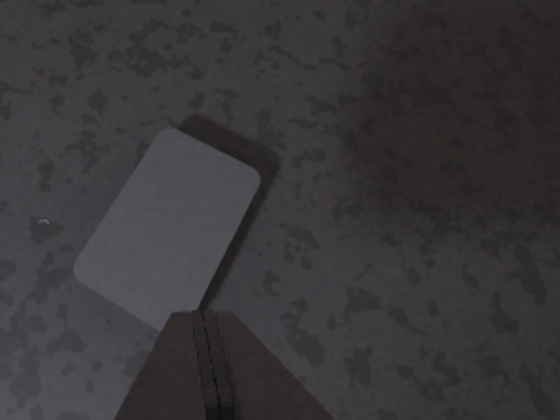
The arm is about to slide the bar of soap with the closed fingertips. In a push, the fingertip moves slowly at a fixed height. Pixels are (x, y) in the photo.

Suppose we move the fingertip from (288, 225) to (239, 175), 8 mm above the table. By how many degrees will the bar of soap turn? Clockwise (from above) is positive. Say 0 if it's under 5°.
-18
